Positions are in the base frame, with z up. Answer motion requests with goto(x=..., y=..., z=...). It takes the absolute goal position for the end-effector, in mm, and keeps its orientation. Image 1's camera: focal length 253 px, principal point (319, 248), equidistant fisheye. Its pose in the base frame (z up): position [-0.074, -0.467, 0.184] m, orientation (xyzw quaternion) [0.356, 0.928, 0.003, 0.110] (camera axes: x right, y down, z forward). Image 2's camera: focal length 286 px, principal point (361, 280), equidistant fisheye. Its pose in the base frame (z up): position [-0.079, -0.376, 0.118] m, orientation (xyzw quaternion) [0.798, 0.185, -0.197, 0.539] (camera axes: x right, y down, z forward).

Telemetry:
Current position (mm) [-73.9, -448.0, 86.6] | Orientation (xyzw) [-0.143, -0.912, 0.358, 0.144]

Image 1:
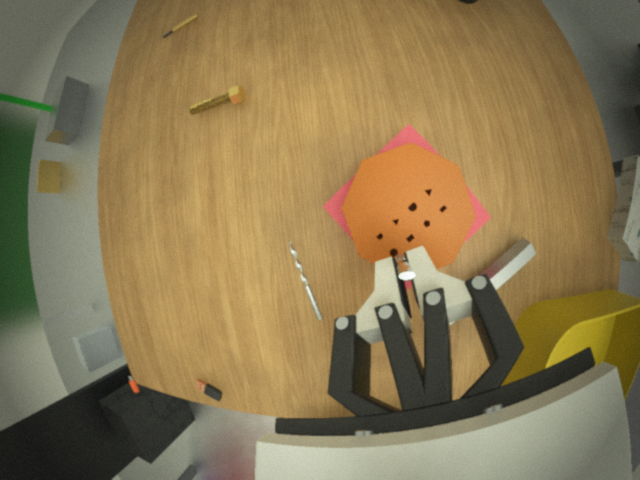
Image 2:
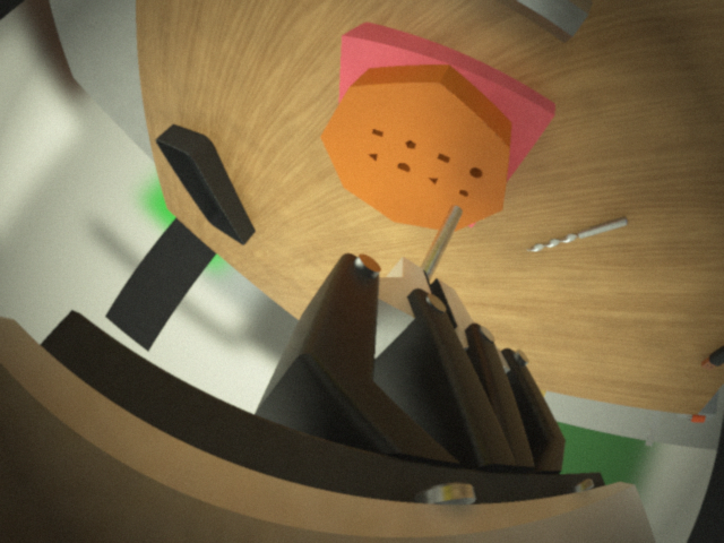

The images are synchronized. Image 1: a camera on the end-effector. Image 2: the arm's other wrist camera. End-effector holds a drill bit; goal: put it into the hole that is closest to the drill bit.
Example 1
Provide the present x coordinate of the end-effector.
-73.9 mm
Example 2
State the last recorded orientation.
[-0.143, -0.912, 0.358, 0.144]
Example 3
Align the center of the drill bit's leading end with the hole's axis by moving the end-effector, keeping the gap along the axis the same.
goto(x=-70.3, y=-449.4, z=86.1)
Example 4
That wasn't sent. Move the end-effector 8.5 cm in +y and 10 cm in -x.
goto(x=-173.9, y=-363.0, z=86.6)
